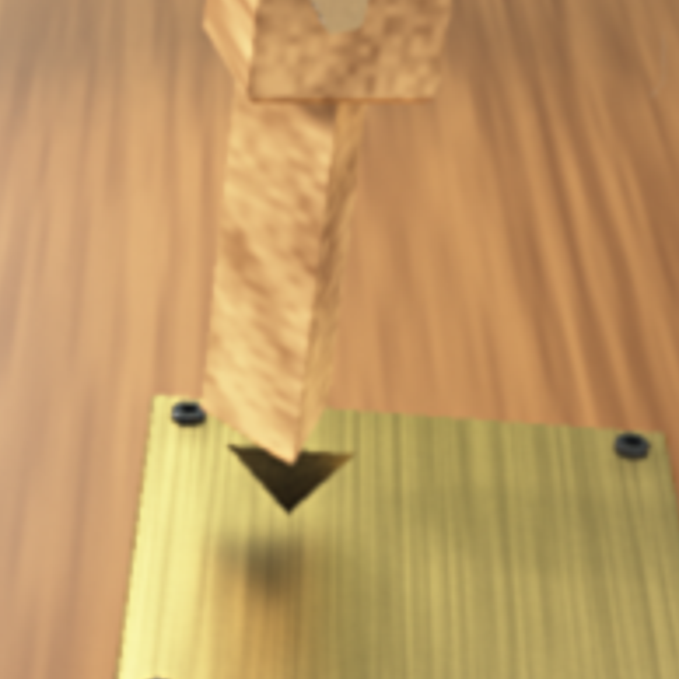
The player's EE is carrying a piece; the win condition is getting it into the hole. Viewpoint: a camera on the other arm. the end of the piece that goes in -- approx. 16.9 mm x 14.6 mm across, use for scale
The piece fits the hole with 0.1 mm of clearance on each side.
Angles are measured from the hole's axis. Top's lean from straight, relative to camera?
5° away from the camera.
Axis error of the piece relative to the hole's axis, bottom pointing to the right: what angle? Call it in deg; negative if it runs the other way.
-2
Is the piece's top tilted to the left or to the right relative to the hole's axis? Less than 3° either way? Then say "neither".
neither
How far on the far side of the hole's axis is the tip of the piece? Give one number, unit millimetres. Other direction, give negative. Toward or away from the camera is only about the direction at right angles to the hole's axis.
-5
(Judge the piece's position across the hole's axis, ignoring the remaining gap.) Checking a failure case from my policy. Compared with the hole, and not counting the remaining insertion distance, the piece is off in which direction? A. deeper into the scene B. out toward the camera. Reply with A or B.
B
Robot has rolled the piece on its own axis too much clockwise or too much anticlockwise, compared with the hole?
anticlockwise
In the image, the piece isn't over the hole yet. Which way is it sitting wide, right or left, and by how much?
Left, 3 mm
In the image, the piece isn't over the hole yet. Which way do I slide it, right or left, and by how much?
Right, 3 mm
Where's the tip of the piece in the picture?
(273, 430)
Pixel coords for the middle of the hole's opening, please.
(289, 470)
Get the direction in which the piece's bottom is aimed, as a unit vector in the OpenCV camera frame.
[-0.08, 0.88, 0.47]
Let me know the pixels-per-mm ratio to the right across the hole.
7.6
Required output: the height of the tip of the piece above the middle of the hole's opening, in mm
10
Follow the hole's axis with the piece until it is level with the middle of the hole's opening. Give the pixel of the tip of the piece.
(267, 493)
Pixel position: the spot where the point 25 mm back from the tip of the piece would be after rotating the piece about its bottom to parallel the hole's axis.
(286, 261)
